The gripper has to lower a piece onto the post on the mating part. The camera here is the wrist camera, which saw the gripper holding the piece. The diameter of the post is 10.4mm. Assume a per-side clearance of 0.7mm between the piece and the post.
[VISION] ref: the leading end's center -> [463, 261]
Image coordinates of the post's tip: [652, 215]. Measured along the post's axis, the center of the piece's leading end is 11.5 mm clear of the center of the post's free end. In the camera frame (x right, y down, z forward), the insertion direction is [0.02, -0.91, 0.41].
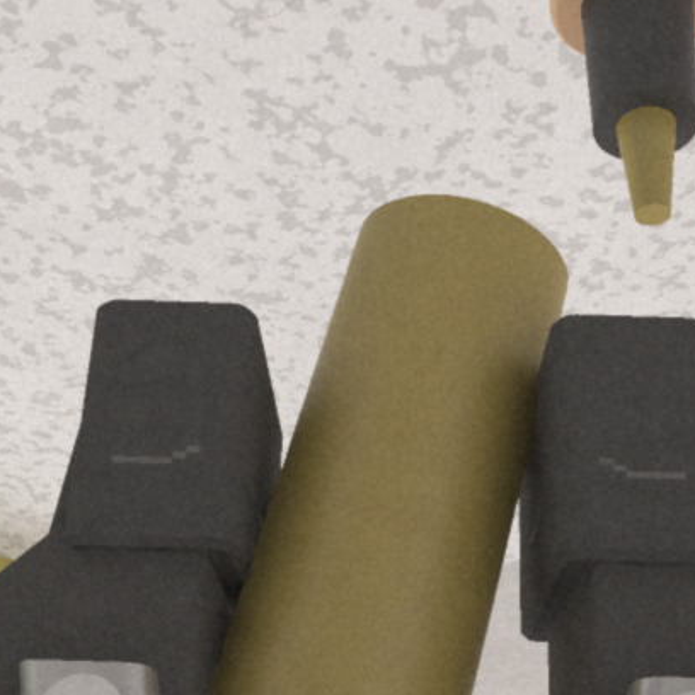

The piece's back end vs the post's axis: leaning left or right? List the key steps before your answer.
Leading end at [463, 261]
30 mm back along its center line: [354, 647]
If it were straight, that would be at [460, 660]
The difference has a component of 105.0 px left
At about 15.65 px/mm, that's 105.0 / 15.65 = 6.7 mm
Its back end leans asin(6.7 / 30) = 13° that way, so its leading end points right
Answer: left
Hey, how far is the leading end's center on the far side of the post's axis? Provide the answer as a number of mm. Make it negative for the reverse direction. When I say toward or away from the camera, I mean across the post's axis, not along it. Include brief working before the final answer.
Leading end at [463, 261], post at [652, 215]
Gap along the axis ≈ 11.5 mm
Pushed straight on, it lands at [464, 136]
Its miss has a component of 91.2 px toward the camera
Scale that way ≈ 7.78 px/mm
Offset = 91.2 / 7.78 = 11.7 mm
Answer: -11.7
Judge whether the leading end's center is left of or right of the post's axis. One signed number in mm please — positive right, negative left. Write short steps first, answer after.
Leading end at [463, 261], post at [652, 215]
Gap along the axis ≈ 11.5 mm
Pushed straight on, it lands at [464, 136]
Its miss has a component of 185.3 px left
Scale that way ≈ 12.38 px/mm
Offset = 185.3 / 12.38 = 15.0 mm
Answer: -15.0
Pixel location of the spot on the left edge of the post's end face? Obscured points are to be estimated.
[634, 216]
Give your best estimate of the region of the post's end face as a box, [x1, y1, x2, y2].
[634, 203, 671, 226]
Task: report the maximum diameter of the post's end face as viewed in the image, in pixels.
38 px
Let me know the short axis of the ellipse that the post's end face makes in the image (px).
22 px
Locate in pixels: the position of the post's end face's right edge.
[671, 213]
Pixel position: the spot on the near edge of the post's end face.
[653, 203]
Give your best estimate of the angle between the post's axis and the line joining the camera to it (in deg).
54°
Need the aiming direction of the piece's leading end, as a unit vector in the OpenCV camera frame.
[0.25, -0.89, 0.39]
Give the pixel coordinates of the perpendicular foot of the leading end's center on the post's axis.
[661, 331]
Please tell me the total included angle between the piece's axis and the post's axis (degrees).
13°
